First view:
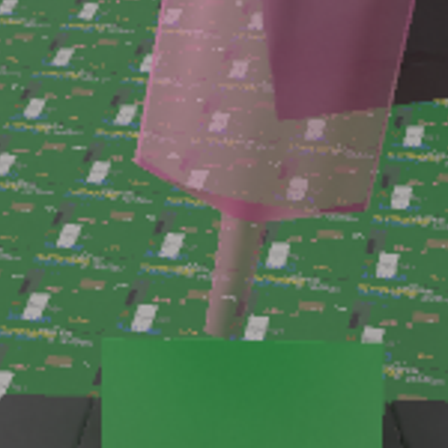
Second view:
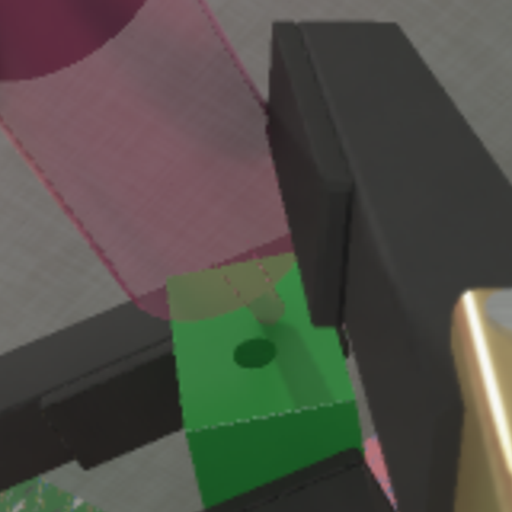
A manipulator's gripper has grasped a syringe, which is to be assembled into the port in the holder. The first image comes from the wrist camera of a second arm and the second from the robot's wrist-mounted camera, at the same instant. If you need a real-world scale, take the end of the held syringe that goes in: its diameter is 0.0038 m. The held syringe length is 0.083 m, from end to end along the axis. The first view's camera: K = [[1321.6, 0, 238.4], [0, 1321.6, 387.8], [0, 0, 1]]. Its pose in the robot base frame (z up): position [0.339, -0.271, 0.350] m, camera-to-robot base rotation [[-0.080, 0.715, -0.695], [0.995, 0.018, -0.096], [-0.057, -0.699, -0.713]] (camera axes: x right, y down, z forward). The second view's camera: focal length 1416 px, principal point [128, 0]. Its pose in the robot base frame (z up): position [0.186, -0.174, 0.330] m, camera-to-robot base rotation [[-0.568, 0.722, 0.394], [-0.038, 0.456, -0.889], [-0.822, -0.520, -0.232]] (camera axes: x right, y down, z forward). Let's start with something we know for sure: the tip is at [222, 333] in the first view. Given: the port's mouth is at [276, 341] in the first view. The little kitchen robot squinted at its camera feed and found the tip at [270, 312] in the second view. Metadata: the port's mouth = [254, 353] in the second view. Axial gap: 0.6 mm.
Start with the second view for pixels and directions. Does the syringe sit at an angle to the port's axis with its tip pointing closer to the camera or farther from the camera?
Farther
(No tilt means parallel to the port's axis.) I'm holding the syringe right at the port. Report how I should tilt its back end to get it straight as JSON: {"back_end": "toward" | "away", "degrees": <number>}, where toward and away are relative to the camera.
{"back_end": "away", "degrees": 11}
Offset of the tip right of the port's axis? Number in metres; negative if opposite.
0.0023
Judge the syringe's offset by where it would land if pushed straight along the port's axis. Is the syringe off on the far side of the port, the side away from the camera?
Yes
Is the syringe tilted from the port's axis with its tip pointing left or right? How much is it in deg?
Right, 16°
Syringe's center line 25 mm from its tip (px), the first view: [279, 45]
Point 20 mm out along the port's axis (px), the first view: [279, 107]
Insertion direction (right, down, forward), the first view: [-0.01, 1.00, 0.03]
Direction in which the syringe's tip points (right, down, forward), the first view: [-0.19, 0.93, 0.30]
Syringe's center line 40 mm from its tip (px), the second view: [83, 34]
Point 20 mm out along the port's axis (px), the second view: [219, 181]
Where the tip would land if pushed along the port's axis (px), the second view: [271, 317]
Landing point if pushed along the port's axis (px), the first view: [222, 340]
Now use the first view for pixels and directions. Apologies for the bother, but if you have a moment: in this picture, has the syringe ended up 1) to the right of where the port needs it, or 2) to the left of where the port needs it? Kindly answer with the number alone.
2
